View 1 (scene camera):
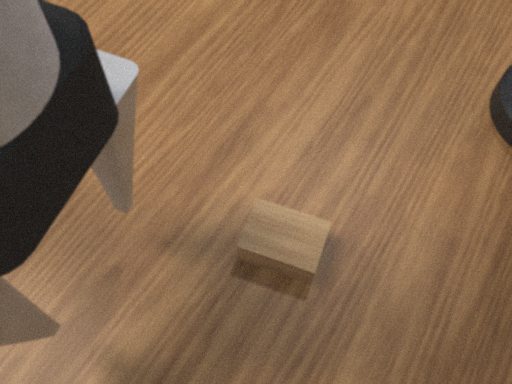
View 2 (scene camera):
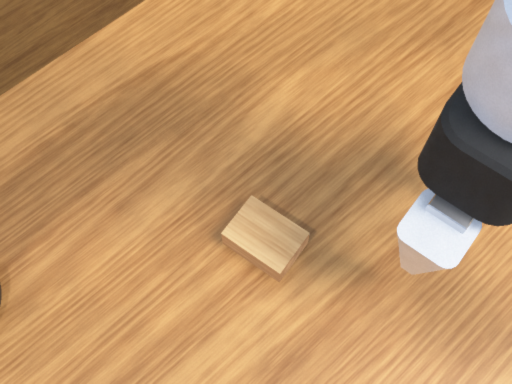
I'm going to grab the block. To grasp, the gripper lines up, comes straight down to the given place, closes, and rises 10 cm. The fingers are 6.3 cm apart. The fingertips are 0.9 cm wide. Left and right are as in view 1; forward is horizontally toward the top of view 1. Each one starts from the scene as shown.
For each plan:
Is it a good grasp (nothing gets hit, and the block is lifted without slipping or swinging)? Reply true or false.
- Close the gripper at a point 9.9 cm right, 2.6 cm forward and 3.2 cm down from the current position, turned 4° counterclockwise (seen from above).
true
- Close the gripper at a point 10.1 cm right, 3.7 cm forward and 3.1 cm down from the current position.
true
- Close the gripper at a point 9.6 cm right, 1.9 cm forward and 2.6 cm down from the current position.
true
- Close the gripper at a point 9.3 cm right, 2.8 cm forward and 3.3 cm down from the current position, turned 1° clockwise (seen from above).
true
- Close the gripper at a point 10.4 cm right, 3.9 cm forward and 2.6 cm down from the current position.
true
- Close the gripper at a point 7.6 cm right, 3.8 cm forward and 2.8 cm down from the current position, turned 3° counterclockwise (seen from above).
false
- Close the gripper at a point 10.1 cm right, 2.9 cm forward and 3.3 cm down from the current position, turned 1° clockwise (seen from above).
true
